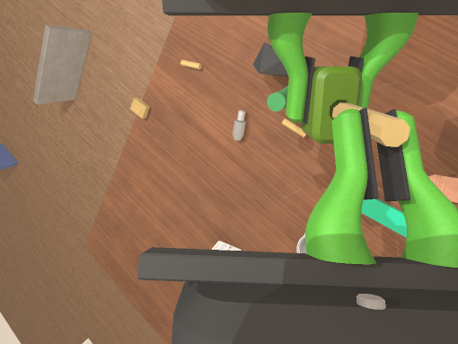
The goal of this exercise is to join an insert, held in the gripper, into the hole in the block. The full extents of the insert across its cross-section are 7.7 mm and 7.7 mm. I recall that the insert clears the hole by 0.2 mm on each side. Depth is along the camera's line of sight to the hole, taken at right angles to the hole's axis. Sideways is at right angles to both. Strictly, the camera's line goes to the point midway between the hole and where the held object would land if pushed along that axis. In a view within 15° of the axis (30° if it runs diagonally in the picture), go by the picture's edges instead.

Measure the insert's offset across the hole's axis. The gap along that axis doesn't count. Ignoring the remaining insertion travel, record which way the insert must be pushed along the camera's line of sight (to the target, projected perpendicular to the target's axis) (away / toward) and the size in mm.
Toward, 1.0 mm
